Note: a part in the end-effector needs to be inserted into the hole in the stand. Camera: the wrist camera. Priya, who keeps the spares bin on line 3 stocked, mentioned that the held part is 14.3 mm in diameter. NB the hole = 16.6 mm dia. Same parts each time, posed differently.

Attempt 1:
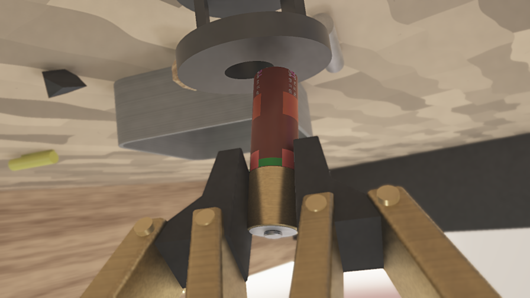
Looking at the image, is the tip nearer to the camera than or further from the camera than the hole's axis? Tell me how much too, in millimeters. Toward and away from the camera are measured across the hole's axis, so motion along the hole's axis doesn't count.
1.6 mm nearer
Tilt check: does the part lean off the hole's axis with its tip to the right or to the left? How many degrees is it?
8 degrees right
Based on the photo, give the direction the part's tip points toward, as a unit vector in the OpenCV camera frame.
[0.03, -0.90, 0.44]
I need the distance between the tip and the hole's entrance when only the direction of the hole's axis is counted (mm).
4.7

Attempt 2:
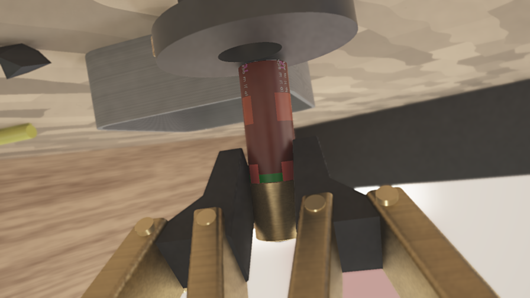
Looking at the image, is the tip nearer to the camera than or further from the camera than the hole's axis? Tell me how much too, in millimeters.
13.8 mm further
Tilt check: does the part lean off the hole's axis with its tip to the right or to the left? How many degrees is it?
4 degrees right
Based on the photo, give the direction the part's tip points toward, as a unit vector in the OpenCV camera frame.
[-0.10, -0.99, 0.01]
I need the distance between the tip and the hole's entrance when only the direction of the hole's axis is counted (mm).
0.6

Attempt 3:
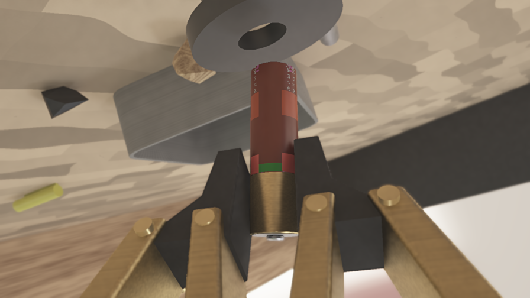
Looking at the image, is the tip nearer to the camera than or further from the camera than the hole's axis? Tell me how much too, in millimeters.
2.6 mm nearer
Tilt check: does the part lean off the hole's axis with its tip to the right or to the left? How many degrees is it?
16 degrees right
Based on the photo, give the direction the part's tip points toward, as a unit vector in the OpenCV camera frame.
[0.00, -0.96, 0.29]
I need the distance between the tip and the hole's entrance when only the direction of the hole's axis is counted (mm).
13.5

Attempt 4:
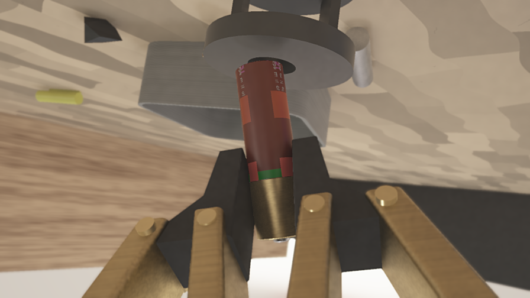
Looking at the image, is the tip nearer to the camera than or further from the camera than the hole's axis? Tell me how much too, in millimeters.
14.6 mm nearer
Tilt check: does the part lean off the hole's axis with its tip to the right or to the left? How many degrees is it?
15 degrees left
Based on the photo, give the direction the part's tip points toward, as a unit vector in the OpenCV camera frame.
[-0.13, -0.98, 0.13]
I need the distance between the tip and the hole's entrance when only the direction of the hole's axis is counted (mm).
6.3

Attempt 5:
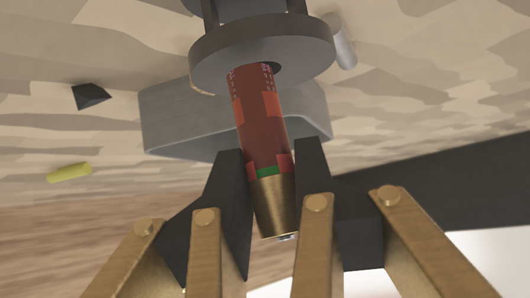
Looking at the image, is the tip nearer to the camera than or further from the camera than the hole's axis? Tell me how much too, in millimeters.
14.5 mm nearer
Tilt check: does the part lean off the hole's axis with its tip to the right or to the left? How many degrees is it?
3 degrees left
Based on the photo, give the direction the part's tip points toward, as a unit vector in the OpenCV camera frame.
[-0.21, -0.95, 0.22]
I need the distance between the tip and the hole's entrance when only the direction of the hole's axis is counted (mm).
5.7

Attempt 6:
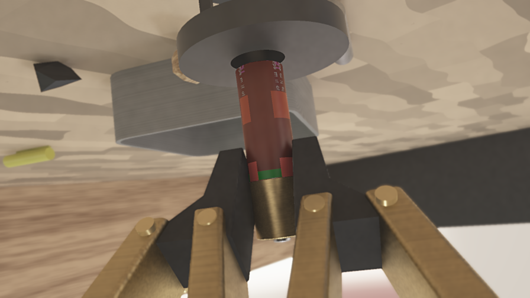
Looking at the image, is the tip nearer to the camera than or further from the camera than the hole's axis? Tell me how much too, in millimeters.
0.0 mm
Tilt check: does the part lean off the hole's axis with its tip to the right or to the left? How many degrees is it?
0 degrees
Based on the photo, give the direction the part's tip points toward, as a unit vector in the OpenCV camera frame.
[-0.13, -0.98, 0.13]
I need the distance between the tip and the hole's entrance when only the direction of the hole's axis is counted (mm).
2.4
